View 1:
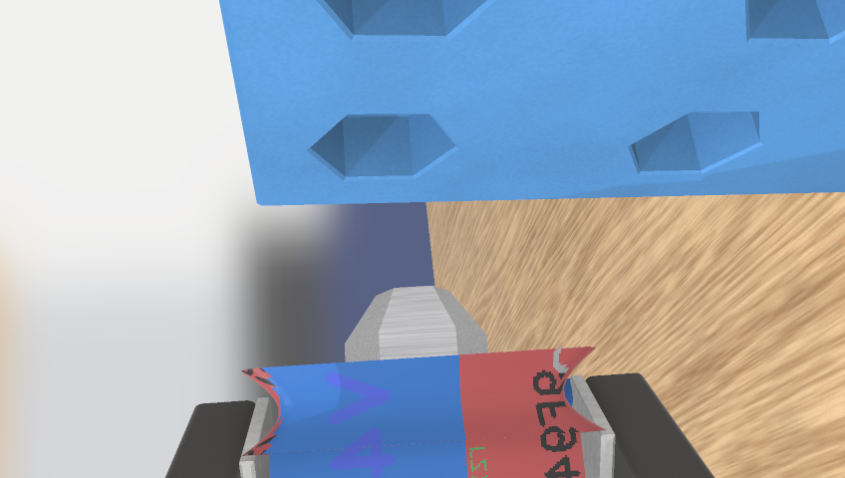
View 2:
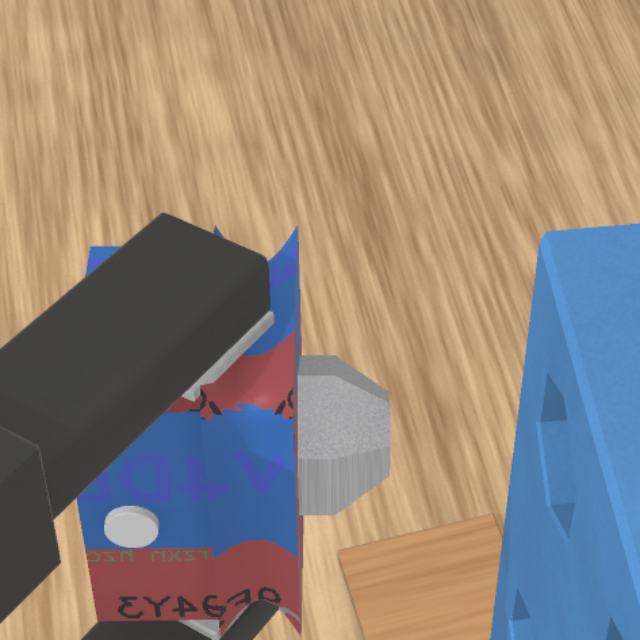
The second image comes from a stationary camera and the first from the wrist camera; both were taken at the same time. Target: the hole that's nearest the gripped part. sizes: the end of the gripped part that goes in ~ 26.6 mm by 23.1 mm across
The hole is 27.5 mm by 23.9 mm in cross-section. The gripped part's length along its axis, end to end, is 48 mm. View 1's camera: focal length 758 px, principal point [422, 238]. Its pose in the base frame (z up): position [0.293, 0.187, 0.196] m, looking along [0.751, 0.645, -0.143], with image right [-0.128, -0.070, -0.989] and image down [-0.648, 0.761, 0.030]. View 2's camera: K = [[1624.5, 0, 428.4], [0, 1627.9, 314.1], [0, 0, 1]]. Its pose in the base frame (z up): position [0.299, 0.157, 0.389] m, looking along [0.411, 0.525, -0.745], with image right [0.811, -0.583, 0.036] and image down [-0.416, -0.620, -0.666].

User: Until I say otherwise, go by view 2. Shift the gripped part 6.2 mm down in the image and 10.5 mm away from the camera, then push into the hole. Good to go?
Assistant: No. That move goes the wrong way. Tilt the gripped part's back end 5° down in the image and 4° toward the camera, pivoting on its tip. Turn it 6° clockwise, as seen from its back end. Move the gripped part 6.2 mm down in the image and 10.5 mm toward the camera. Then guide it straight in.
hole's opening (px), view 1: [384, 149]
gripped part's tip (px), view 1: [412, 293]
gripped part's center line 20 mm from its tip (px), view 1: [419, 400]
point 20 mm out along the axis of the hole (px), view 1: [391, 248]
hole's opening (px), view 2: [555, 455]
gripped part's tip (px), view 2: [389, 433]
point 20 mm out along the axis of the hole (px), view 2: [430, 468]
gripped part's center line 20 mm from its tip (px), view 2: [266, 434]
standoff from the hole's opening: 24.9 mm
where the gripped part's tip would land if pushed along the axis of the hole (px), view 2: [538, 418]
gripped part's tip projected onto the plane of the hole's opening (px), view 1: [403, 176]
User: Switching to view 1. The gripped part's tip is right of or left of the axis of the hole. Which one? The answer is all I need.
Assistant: right
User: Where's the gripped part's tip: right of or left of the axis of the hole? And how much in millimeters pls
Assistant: right, 3.3 mm
